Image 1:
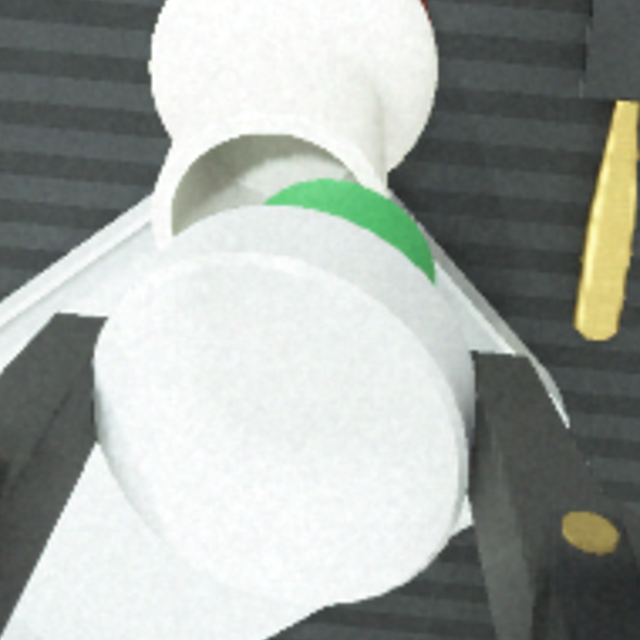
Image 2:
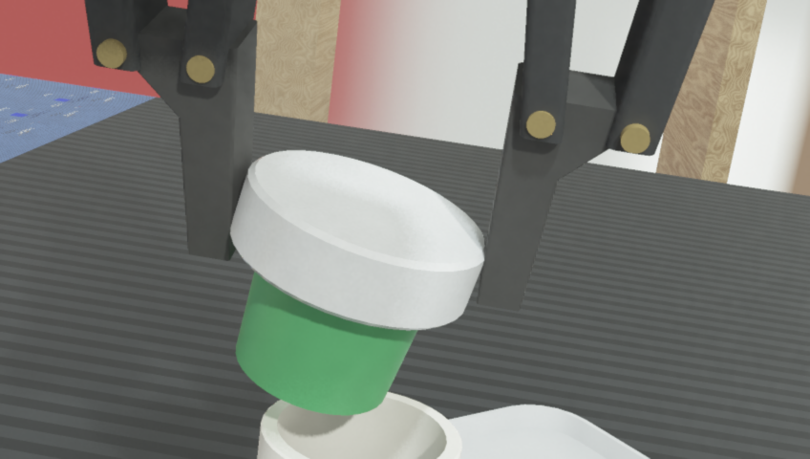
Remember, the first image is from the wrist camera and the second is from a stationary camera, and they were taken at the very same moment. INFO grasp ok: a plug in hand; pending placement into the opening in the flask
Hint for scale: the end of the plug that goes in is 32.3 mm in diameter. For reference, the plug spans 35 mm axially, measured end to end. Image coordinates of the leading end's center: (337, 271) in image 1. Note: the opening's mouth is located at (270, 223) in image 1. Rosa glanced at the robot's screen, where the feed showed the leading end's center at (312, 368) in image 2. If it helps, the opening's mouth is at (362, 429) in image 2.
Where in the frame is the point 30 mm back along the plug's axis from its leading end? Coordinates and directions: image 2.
(362, 229)

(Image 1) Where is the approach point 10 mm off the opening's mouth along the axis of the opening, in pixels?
(264, 261)

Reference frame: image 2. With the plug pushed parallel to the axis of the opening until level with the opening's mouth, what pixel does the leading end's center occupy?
(306, 420)

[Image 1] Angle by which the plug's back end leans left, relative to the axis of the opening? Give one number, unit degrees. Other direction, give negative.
13

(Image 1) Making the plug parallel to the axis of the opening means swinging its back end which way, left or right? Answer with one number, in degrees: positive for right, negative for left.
13

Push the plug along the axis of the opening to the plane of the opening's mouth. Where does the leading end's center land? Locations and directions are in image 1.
(338, 229)

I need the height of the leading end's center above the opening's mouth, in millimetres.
11 mm

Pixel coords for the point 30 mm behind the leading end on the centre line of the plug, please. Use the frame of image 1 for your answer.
(280, 407)

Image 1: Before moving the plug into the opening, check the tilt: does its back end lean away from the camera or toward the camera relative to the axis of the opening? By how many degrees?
Toward, 4 degrees

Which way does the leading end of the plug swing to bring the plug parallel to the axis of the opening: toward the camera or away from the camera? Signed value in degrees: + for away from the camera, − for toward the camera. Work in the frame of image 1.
-4

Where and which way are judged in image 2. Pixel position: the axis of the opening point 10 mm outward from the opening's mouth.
(368, 382)

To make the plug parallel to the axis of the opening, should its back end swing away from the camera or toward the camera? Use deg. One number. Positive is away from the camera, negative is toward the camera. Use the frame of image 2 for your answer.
5

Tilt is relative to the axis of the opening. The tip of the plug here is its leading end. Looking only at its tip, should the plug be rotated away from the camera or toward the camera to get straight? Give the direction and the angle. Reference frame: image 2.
Toward the camera, 5°
